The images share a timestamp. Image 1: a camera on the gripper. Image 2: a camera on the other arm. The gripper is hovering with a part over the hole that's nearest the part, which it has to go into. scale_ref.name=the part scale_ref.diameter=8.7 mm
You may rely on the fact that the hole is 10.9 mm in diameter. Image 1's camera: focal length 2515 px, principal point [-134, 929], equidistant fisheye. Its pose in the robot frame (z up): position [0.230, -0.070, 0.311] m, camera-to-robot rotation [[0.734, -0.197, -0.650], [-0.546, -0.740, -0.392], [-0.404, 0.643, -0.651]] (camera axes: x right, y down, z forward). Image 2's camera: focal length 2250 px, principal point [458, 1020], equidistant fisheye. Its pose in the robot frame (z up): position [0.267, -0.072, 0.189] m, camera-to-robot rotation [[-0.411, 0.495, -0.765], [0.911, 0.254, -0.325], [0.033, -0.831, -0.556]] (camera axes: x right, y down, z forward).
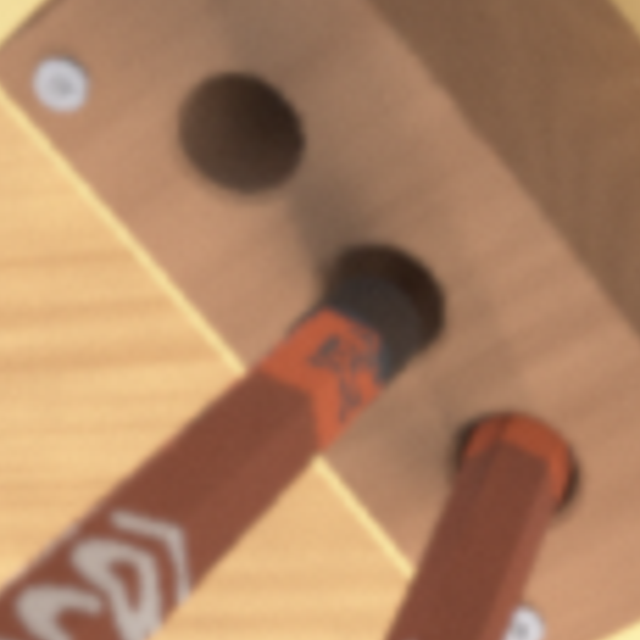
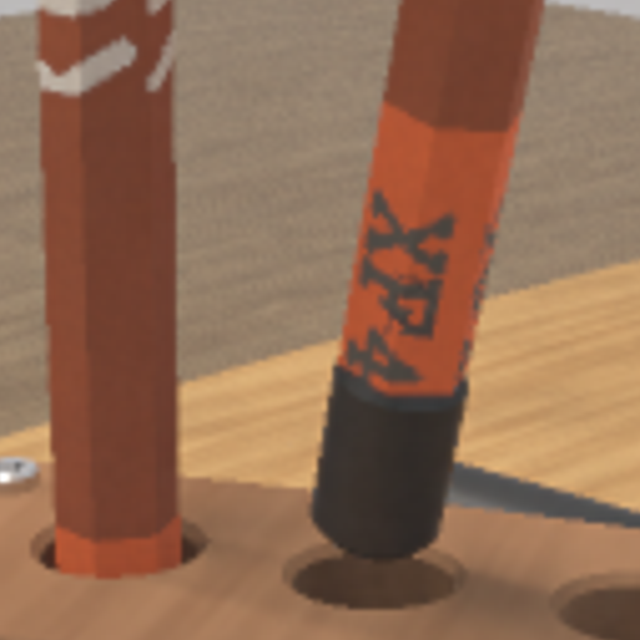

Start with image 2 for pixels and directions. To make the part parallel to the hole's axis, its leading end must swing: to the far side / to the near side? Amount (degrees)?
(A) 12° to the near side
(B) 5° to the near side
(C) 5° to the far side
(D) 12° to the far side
A
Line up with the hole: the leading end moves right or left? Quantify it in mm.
0.1 mm right
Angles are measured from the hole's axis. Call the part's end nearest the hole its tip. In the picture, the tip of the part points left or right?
left
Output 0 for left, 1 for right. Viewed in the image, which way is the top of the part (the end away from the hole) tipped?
1
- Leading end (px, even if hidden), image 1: [371, 325]
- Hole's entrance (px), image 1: [380, 307]
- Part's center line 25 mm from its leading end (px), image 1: [288, 405]
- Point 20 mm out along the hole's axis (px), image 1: [315, 425]
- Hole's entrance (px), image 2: [373, 572]
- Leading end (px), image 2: [372, 531]
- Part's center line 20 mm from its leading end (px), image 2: [422, 264]
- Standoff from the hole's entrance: 2.9 mm
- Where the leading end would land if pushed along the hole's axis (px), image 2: [372, 571]
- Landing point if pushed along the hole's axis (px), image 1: [380, 309]
